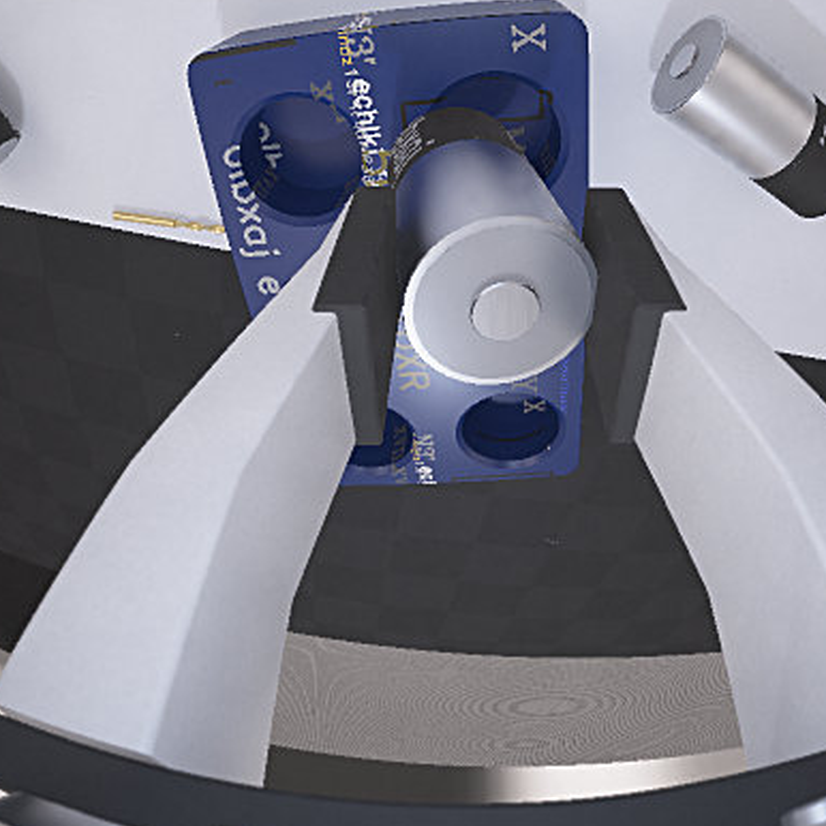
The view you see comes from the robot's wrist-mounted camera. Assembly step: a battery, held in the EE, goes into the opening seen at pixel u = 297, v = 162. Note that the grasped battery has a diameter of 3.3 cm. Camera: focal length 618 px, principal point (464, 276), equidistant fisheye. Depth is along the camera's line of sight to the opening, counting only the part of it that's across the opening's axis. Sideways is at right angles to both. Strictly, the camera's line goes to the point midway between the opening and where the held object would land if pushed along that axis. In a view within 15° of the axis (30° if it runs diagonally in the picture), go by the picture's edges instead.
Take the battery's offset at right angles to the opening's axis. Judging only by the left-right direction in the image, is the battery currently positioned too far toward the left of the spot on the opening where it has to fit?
No
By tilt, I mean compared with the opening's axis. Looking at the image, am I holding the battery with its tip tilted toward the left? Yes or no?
Yes
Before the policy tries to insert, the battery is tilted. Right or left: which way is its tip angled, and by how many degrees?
Left, 8 degrees
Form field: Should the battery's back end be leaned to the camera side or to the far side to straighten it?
The back end should be leaned 4° to the far side.
